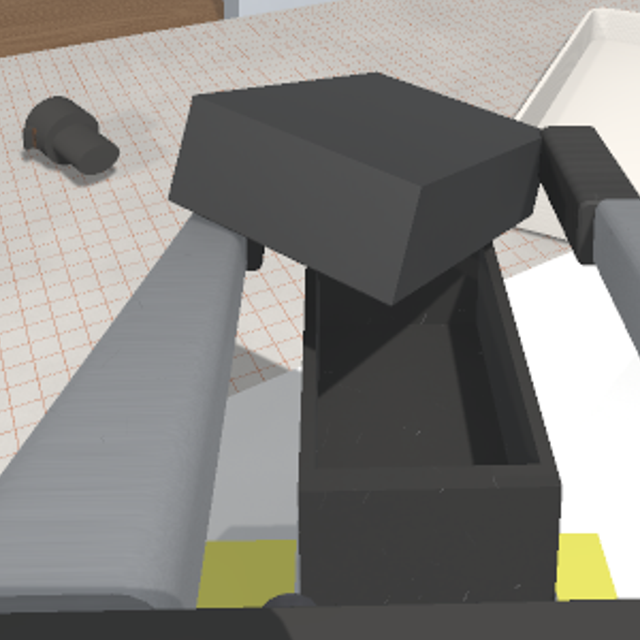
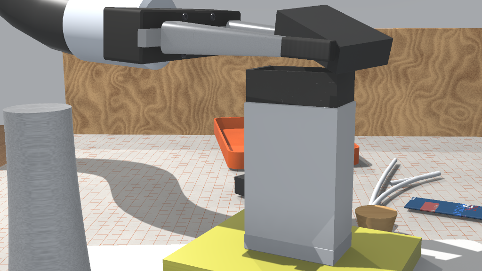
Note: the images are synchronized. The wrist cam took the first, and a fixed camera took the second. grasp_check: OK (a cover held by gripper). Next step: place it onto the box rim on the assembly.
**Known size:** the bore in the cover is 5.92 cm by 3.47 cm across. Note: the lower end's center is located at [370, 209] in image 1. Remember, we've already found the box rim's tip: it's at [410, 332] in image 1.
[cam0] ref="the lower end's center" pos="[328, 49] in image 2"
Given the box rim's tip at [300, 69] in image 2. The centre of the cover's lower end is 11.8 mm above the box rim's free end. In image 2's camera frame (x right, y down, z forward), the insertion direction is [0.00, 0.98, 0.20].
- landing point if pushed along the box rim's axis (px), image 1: [370, 270]

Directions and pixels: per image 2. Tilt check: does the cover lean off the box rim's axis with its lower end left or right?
left

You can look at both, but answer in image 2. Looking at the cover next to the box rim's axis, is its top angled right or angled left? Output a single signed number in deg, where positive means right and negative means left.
7
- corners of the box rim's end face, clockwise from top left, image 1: [307, 226], [487, 223], [562, 486], [297, 491]

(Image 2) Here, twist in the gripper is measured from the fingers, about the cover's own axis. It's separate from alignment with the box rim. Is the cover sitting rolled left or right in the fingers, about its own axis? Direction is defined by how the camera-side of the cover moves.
left
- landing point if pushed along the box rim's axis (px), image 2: [328, 69]
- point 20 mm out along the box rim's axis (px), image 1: [412, 218]
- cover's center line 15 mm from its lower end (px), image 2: [332, 25]
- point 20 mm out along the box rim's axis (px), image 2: [301, 35]

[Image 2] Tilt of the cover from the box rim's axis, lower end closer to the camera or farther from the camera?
farther

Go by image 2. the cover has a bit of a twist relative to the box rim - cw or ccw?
cw

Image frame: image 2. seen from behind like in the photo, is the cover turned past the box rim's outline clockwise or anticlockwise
clockwise

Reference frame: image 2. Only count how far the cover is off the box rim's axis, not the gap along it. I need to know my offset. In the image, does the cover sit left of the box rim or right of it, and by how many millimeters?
Right of it, 16.5 mm

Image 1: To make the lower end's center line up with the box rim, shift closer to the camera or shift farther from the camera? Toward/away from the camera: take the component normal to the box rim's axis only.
closer
